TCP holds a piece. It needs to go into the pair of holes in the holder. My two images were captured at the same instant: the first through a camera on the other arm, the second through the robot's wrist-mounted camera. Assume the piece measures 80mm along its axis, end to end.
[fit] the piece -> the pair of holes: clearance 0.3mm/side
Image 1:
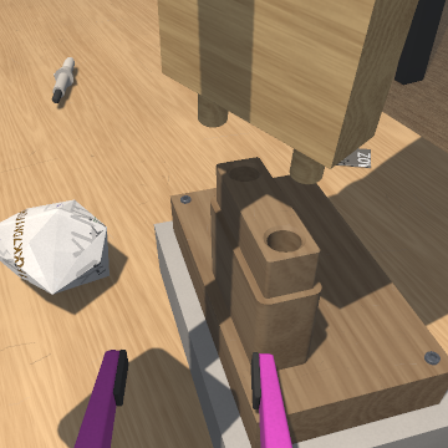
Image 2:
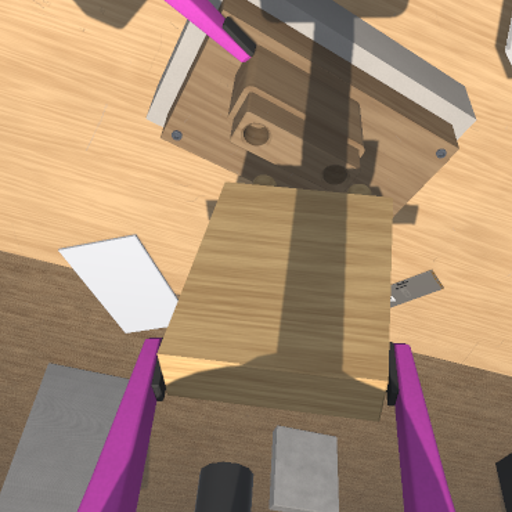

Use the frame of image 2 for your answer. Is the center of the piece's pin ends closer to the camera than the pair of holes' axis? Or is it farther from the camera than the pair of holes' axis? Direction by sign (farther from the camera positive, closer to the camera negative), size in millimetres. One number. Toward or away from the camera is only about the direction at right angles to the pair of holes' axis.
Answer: 2.8

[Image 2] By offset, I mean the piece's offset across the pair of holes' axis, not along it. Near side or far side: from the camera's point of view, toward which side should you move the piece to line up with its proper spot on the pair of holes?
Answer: Near side

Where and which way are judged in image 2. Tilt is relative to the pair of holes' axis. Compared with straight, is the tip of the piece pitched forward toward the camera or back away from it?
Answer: The tip is pitched back away from the camera.

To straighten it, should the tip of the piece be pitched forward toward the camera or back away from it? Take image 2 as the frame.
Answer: The tip should be pitched forward toward the camera.

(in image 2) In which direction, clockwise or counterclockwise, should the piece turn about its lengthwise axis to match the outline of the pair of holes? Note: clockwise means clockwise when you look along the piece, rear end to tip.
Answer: Clockwise

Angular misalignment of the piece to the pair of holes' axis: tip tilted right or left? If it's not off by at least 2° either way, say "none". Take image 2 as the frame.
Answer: Right

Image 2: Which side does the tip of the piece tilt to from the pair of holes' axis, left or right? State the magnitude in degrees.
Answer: 6.8° right

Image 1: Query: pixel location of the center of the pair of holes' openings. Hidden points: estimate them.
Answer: (262, 202)

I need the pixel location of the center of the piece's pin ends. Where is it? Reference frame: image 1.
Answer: (256, 146)

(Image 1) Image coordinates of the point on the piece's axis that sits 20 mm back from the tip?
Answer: (265, 70)

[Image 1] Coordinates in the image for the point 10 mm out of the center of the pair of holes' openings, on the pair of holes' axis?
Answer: (265, 169)

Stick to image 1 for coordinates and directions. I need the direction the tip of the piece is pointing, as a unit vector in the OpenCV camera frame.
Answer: [-0.02, 0.60, 0.80]

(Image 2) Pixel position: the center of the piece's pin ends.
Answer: (311, 188)

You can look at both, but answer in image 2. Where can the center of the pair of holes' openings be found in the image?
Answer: (296, 157)

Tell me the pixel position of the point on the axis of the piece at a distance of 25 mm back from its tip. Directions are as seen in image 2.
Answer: (302, 236)

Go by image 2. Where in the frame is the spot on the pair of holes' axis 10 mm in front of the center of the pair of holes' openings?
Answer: (296, 175)

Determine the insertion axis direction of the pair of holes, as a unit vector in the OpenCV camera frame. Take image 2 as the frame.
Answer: [0.01, -0.74, 0.67]

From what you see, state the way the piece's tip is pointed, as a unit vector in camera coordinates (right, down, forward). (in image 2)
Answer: [0.13, -0.70, 0.71]

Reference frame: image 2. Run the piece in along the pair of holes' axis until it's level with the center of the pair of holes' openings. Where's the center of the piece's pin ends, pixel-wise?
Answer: (311, 164)

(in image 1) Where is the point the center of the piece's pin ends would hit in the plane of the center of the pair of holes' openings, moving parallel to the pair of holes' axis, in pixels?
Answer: (254, 190)

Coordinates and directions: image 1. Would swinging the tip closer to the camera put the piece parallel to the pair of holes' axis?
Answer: Yes

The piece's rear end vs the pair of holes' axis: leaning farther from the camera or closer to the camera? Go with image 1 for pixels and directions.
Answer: Closer
